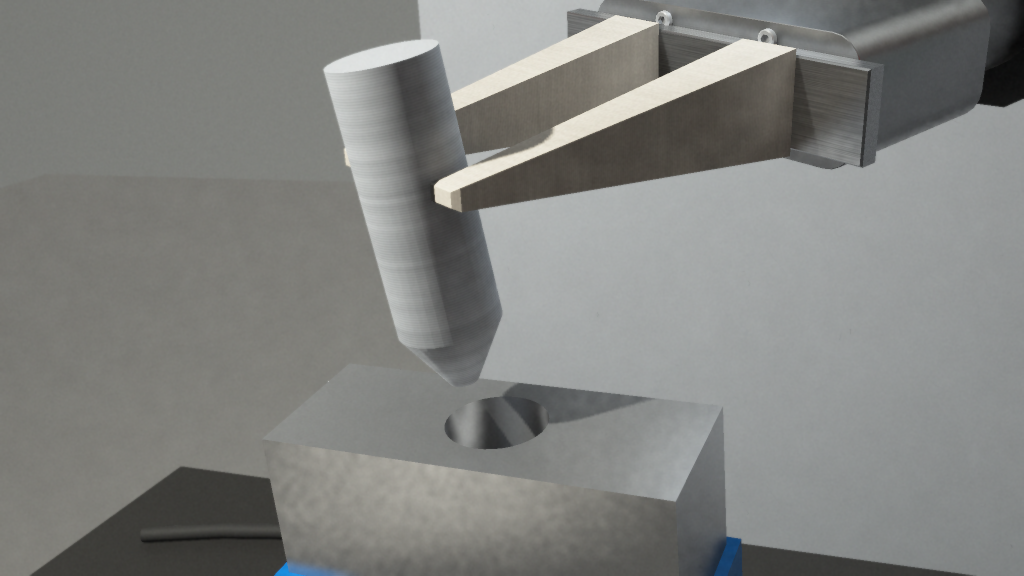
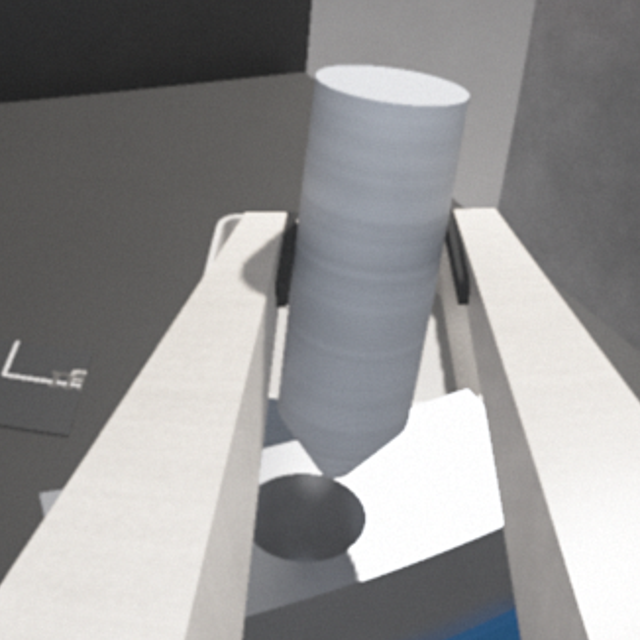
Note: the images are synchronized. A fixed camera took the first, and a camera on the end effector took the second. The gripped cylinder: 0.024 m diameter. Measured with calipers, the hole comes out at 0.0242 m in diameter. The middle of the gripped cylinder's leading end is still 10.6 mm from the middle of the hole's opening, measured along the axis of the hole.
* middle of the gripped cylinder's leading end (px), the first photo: (464,379)
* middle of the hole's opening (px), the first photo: (496,421)
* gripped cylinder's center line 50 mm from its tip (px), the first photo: (411,173)
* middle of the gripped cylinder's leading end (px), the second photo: (334,467)
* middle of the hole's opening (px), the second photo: (304,515)
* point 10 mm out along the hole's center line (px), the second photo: (305,481)
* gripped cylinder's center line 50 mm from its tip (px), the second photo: (370,233)
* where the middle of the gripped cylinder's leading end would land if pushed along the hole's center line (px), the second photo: (332,503)
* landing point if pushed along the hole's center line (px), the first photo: (469,420)
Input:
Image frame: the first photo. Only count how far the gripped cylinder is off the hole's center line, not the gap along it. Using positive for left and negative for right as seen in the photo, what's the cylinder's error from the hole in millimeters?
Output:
+6 mm
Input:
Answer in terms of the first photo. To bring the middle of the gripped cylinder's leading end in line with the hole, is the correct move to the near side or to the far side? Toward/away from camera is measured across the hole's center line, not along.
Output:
near side
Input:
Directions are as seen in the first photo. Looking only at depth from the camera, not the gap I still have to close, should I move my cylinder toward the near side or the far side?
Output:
Toward the near side.
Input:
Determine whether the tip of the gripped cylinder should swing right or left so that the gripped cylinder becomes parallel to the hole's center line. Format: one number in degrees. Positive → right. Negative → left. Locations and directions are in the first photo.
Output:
-7
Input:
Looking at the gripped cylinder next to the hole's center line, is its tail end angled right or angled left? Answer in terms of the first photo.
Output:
left
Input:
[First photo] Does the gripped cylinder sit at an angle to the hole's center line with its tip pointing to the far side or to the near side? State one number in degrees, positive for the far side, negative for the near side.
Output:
-1
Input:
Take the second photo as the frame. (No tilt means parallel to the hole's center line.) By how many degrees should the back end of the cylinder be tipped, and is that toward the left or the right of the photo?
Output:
4°, toward the left.
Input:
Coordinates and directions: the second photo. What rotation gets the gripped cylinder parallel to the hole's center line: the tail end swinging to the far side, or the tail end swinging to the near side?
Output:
near side
